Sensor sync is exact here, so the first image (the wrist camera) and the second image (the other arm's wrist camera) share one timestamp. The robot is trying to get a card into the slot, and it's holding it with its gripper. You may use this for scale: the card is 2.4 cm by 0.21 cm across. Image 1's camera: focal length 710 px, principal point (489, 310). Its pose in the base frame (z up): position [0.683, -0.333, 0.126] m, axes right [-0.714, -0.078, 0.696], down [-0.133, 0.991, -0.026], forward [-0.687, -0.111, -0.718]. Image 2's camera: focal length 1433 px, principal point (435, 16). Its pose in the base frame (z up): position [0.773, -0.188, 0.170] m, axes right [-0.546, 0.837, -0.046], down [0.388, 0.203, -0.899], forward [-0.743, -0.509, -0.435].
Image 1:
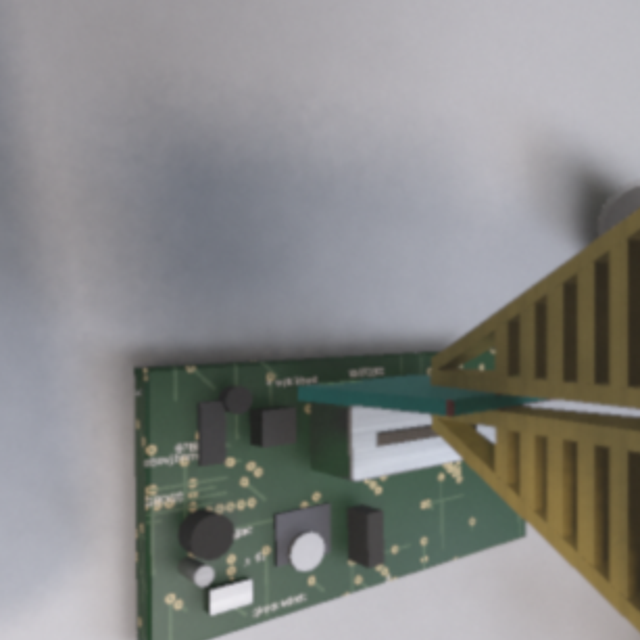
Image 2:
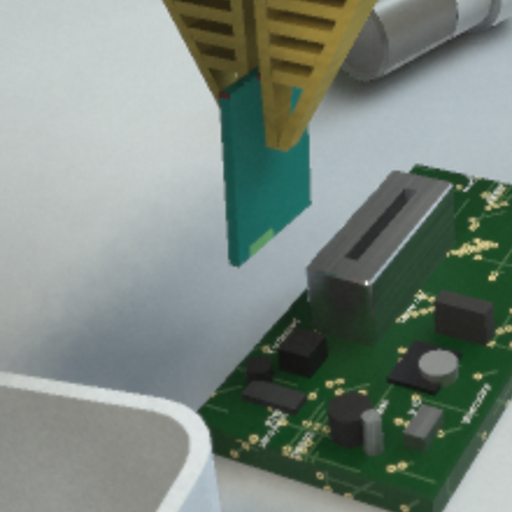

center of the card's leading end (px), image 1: (361, 386)
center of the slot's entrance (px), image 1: (430, 431)
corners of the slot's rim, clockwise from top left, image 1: (376, 432), (477, 417), (477, 430), (376, 447)
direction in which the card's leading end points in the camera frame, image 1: [-0.76, 0.02, 0.65]
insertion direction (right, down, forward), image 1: [-0.70, 0.03, 0.72]
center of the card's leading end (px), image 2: (271, 234)
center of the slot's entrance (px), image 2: (382, 222)
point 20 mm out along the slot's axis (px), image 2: (375, 129)
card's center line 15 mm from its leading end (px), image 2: (268, 157)
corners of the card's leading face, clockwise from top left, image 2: (229, 265), (301, 203), (311, 205), (239, 268)
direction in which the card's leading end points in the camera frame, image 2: [0.00, 0.93, 0.36]
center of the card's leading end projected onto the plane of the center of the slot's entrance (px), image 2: (276, 272)
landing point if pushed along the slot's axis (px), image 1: (334, 384)

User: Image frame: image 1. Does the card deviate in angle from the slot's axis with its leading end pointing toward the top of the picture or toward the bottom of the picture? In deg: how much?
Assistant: down, 1 degree

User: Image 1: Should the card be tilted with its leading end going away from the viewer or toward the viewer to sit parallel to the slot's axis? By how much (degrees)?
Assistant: away, 5 degrees

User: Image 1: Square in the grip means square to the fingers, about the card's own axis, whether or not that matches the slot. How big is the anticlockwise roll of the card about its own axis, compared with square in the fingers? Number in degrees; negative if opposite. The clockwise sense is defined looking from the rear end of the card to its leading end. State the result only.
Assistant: 0

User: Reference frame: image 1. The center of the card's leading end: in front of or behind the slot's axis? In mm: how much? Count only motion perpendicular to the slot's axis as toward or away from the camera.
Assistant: in front, 22.5 mm

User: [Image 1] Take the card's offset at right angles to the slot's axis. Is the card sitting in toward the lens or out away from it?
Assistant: in
